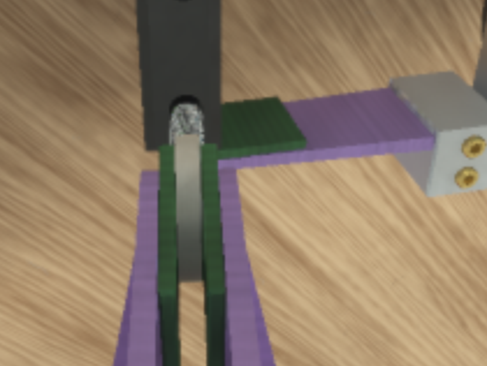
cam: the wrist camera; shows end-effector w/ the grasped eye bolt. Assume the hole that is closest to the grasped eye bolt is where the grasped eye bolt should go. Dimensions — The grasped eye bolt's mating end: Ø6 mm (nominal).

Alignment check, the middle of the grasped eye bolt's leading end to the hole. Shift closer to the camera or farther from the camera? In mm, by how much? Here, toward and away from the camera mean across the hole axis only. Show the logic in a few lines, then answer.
Tip at [186, 116], hole at [186, 109]
Gap along the axis ≈ 7.1 mm
Pushed straight in, it lands at [186, 98]
Its miss has a component of 11.0 px closer to the camera
Scale that way ≈ 4.57 px/mm
Offset = 11.0 / 4.57 = 2.4 mm
=> 2.4 mm farther
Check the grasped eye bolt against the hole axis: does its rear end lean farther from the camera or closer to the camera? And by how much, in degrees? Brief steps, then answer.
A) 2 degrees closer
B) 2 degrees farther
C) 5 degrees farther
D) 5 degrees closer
Tip at [186, 116]
30 mm back along its center line: [189, 207]
If it were straight, that would be at [188, 213]
The difference has a component of 5.9 px closer to the camera
At about 5.26 px/mm, that's 5.9 / 5.26 = 1.1 mm
Its rear end leans asin(1.1 / 30) = 2° that way, so its tip points farther from the camera
=> A
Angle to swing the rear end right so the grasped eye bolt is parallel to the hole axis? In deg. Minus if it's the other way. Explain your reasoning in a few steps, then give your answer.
Tip at [186, 116]
30 mm back along its center line: [189, 207]
If it were straight, that would be at [188, 213]
The difference has a component of 0.8 px right
At about 6.53 px/mm, that's 0.8 / 6.53 = 0.1 mm
Its rear end leans asin(0.1 / 30) = 0° that way
=> 0
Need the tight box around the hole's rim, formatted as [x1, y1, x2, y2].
[169, 94, 202, 124]
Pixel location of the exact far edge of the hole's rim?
[186, 124]
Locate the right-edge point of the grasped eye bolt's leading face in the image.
[202, 116]
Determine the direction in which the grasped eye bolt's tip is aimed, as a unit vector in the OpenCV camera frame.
[0.00, -0.55, 0.83]
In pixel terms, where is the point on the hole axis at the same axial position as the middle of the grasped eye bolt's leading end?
[186, 128]
